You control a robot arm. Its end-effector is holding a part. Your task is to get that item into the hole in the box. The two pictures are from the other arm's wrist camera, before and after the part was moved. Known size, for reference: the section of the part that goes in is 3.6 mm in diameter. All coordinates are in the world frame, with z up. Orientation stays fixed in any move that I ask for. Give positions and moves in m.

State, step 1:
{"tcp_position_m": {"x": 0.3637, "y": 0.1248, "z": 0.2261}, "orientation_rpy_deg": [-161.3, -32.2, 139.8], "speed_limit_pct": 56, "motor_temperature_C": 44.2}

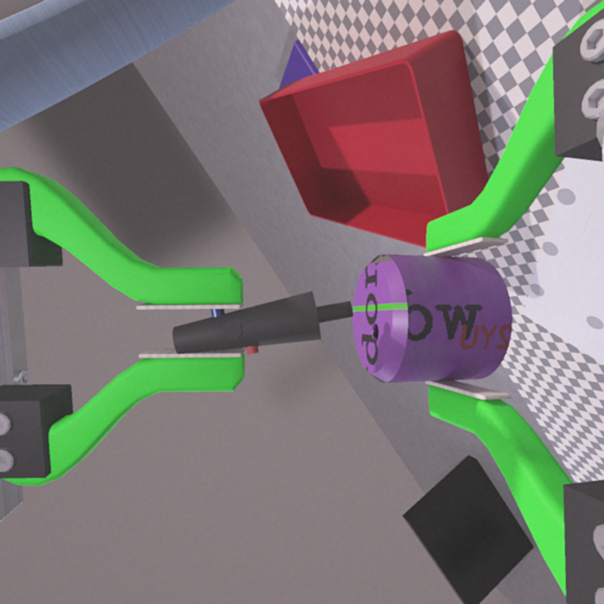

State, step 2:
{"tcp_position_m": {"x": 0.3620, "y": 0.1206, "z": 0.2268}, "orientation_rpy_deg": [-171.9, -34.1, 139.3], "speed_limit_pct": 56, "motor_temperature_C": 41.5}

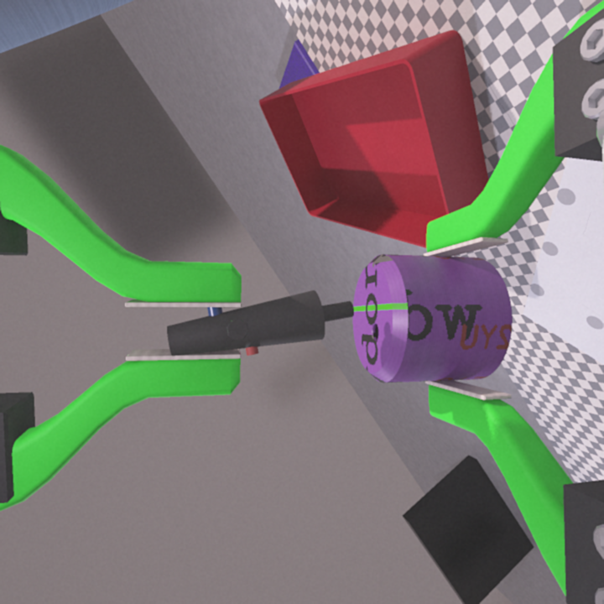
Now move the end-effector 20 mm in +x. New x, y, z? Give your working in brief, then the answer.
Now at {"x": 0.3620, "y": 0.1206, "z": 0.2268}
Move by {"x": 0.0200, "y": 0.0000, "z": 0.0000}
x: 0.3620 + 0.0200 = 0.3820
y: 0.1206 + 0.0000 = 0.1206
z: 0.2268 + 0.0000 = 0.2268
Final answer: {"x": 0.3820, "y": 0.1206, "z": 0.2268}

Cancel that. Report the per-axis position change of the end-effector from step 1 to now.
{"x": -0.0017, "y": -0.0042, "z": 0.0007}
